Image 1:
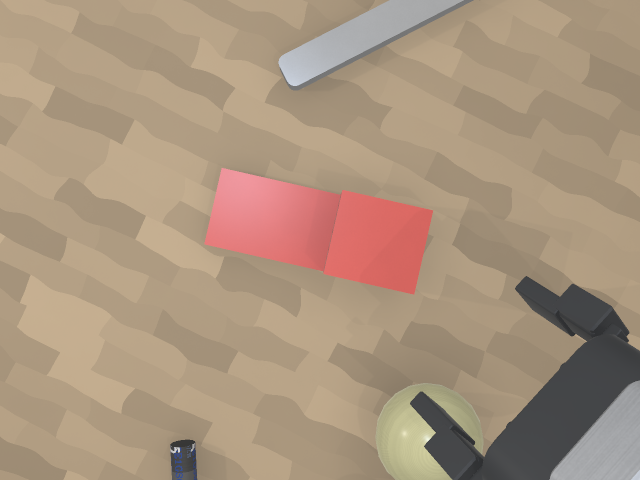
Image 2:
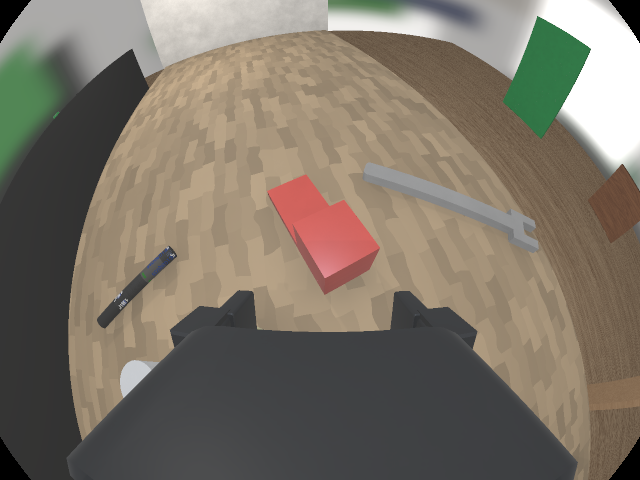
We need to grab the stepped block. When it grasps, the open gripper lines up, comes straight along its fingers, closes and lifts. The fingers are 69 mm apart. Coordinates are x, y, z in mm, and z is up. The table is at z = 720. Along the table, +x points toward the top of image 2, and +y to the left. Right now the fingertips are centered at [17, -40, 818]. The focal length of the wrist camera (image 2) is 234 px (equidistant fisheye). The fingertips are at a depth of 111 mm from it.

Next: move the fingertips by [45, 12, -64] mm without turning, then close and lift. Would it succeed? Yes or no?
No
